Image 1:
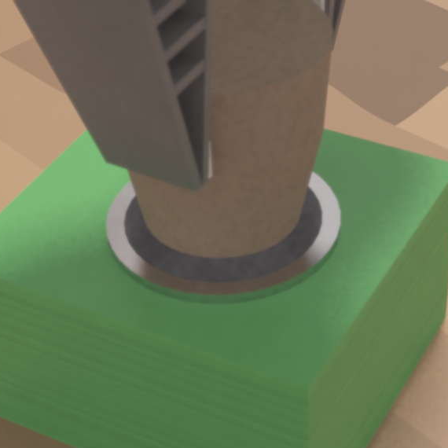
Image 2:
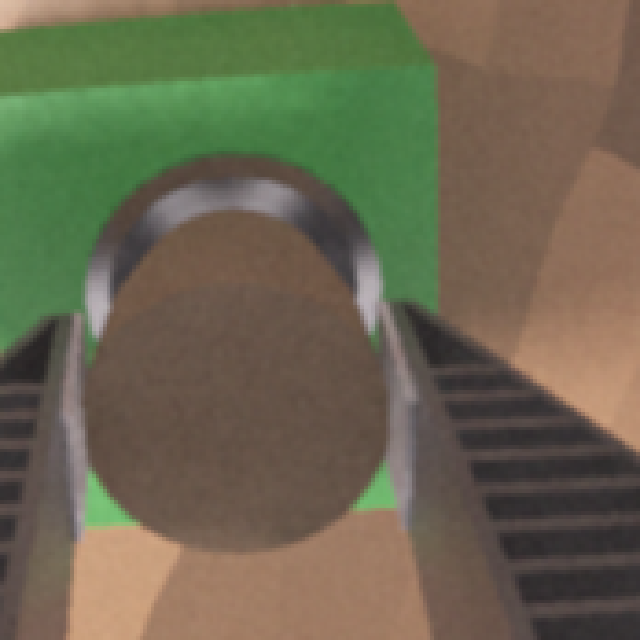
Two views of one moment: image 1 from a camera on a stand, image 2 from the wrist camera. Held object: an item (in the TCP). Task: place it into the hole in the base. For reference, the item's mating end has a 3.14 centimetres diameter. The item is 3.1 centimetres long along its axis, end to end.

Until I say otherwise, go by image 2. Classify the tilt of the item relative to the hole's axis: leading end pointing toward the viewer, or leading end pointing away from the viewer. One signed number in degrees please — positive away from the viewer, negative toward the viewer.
0
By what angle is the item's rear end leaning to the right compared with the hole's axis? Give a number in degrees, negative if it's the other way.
-2
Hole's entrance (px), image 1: x=222, y=217
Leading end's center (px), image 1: x=222, y=209
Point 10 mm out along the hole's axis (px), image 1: x=220, y=166
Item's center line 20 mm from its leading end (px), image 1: x=218, y=100
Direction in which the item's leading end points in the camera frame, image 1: [0.04, 0.76, 0.65]
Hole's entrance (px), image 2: x=233, y=294
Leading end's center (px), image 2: x=234, y=300
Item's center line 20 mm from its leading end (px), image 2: x=235, y=376
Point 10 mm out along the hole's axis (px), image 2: x=237, y=329
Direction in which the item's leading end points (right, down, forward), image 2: [0.04, -0.49, 0.87]
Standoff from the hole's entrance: 1.5 mm
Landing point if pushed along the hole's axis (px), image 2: x=233, y=295
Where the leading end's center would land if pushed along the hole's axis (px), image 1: x=222, y=216
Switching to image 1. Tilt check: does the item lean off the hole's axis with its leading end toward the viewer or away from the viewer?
Toward
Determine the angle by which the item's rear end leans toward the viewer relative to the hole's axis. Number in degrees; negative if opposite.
-2
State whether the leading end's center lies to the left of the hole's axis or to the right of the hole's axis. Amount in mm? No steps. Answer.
Left, 0.1 mm
